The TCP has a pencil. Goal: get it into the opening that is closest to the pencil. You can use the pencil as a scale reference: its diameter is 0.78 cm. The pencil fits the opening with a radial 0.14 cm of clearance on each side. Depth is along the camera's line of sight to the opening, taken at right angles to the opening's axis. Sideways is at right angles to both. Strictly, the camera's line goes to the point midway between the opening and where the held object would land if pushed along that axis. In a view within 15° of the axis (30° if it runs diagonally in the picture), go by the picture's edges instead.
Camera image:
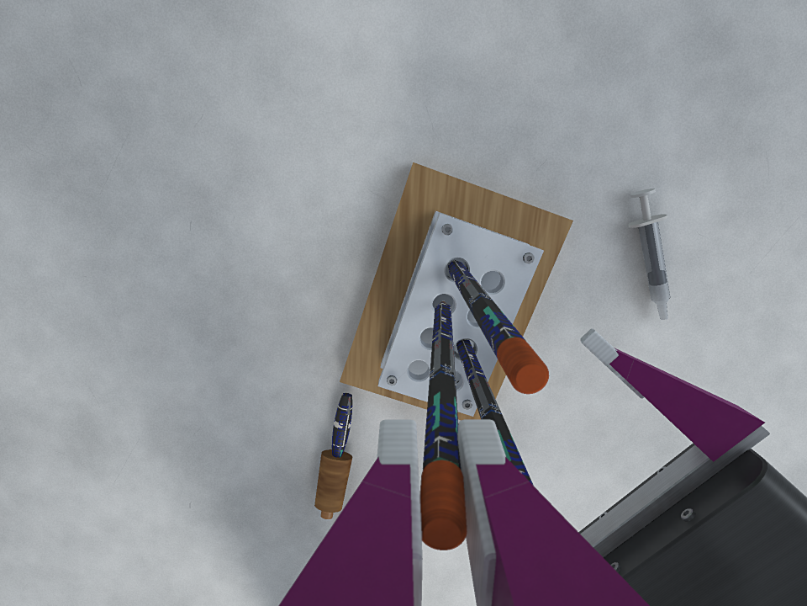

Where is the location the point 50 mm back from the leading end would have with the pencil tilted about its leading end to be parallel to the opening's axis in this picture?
(455, 335)
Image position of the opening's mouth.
(443, 304)
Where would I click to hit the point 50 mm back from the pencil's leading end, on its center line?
(443, 335)
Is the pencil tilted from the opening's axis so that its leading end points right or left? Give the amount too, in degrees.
right, 5°
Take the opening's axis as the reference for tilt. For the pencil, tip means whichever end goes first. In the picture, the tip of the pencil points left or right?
right
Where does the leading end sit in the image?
(443, 301)
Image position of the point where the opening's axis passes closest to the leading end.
(443, 305)
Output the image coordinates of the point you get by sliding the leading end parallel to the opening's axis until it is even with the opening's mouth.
(443, 301)
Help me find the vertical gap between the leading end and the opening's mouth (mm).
0.2 mm
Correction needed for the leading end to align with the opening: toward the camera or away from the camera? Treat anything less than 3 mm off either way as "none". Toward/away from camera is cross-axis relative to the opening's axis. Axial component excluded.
none
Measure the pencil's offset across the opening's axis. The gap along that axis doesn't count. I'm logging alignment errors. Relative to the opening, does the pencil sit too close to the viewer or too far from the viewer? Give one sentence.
It sits too close to the viewer.
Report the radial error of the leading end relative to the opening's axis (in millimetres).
1.8 mm
